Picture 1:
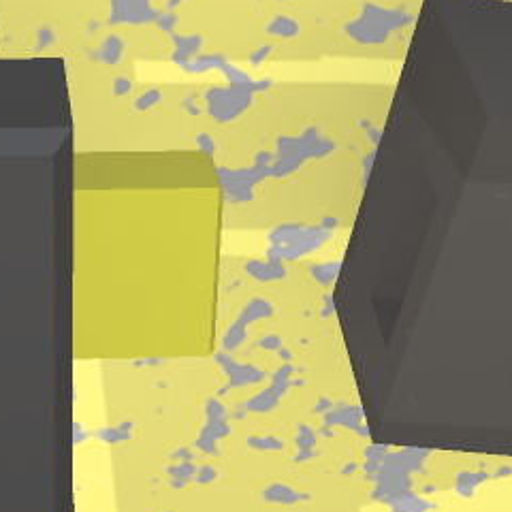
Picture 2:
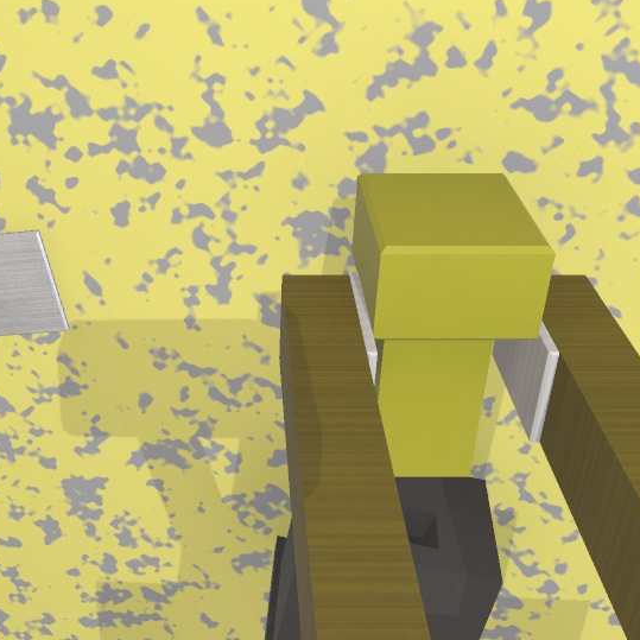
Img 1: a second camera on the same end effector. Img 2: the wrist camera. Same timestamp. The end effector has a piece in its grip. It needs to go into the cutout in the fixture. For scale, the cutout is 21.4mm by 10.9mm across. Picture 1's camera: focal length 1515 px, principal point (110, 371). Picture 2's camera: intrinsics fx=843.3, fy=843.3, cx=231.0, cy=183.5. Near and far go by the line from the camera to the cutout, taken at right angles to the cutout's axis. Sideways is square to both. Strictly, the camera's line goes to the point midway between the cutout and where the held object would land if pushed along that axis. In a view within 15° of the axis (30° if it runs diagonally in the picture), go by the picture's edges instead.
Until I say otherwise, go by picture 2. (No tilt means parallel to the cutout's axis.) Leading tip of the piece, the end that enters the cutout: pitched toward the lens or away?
Away

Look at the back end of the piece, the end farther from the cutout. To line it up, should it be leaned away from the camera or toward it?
Away

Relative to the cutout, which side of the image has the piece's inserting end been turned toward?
Right

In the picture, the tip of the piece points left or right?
right

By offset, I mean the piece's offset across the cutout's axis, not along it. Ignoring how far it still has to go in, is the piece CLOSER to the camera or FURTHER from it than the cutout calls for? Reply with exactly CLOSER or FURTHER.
CLOSER

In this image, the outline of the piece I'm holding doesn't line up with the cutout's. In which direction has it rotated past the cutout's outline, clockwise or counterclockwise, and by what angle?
Counterclockwise, 8°.

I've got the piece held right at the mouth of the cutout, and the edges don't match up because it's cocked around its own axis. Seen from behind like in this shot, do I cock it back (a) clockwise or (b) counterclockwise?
a
